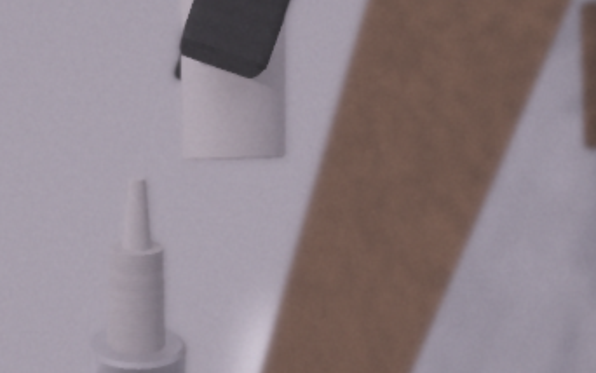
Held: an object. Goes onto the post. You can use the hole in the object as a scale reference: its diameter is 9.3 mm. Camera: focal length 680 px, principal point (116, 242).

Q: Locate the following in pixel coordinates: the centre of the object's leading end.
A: (233, 159)

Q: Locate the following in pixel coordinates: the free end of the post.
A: (137, 178)

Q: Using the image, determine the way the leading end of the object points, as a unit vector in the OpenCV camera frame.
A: [0.02, 0.99, 0.11]

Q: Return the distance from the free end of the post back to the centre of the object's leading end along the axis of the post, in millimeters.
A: 2.7

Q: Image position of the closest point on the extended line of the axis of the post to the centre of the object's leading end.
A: (137, 158)

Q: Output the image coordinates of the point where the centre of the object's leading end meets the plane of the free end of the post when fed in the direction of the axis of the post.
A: (232, 180)

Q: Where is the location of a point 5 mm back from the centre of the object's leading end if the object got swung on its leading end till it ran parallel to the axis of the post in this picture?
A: (235, 120)

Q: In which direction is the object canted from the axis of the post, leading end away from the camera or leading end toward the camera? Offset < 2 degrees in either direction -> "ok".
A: Toward
